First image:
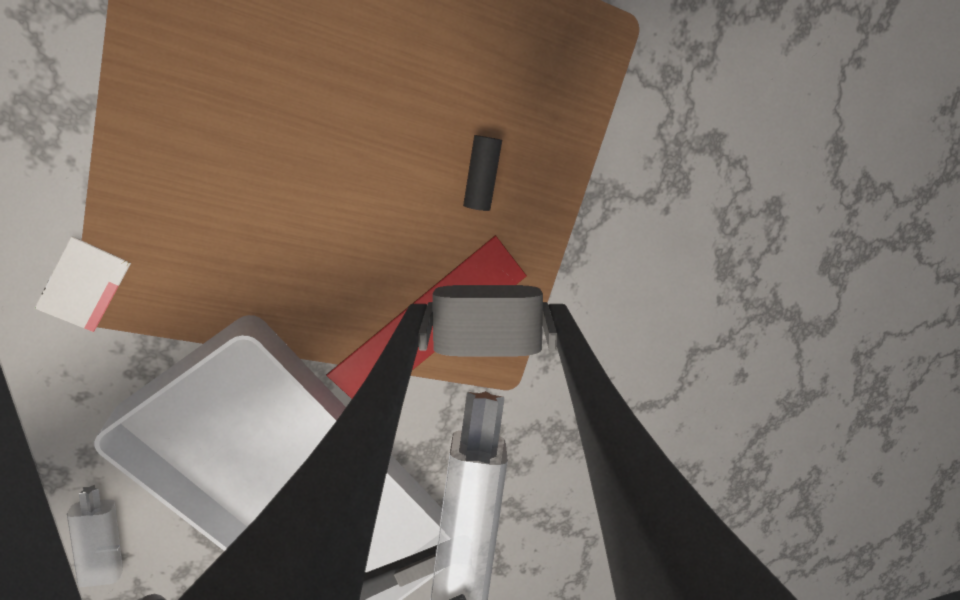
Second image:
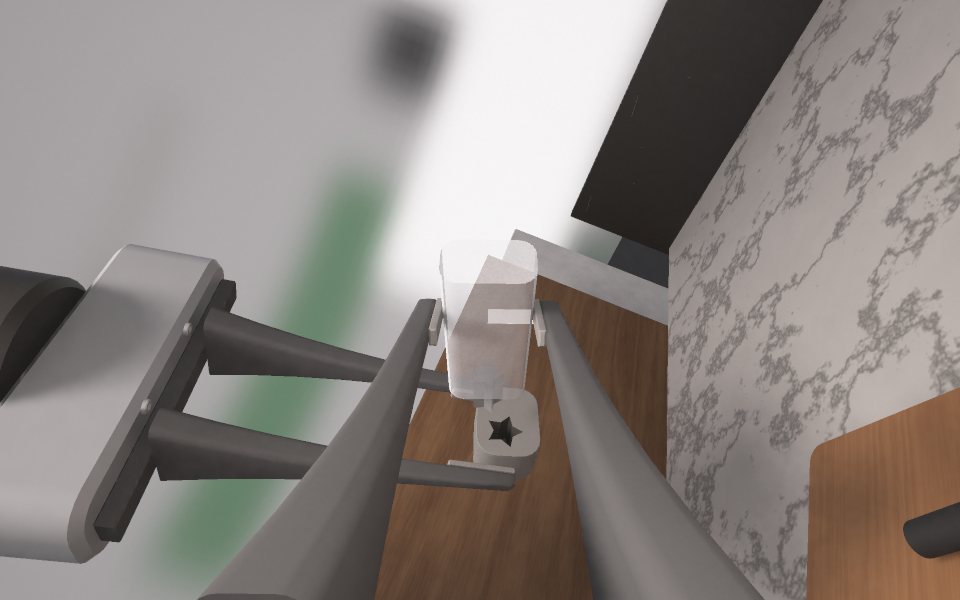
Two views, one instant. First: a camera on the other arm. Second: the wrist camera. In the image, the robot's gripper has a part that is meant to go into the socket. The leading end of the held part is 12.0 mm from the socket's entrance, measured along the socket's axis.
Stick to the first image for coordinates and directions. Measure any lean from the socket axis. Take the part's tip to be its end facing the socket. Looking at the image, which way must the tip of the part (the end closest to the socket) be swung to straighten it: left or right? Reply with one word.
left
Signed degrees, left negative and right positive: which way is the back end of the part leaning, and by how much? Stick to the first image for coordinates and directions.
-8°
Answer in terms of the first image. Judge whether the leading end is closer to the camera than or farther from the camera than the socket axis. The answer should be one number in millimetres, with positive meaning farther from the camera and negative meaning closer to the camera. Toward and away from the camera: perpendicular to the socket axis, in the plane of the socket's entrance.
-7.7
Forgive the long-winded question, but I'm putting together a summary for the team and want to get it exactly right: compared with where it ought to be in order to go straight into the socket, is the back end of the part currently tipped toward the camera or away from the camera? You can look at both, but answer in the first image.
Toward
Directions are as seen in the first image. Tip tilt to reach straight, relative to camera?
5° toward the camera.
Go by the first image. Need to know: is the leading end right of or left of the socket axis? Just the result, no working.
Right
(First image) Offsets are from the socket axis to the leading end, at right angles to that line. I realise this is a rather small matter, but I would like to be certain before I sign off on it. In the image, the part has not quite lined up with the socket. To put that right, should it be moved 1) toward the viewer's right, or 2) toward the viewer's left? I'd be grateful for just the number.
2
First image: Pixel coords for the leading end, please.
[485, 395]
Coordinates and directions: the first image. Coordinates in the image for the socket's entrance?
[470, 346]
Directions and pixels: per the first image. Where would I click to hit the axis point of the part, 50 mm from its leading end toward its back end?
[462, 566]
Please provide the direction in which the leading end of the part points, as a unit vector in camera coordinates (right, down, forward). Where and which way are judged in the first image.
[0.13, -0.99, -0.09]
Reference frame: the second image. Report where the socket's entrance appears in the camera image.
[504, 430]
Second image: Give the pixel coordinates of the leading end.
[486, 400]
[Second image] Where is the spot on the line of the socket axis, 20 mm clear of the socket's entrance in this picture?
[510, 397]
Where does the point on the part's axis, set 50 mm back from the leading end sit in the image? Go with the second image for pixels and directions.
[487, 314]
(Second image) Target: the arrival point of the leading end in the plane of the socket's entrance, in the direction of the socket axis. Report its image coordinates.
[483, 419]
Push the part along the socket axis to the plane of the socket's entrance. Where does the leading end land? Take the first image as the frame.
[485, 353]
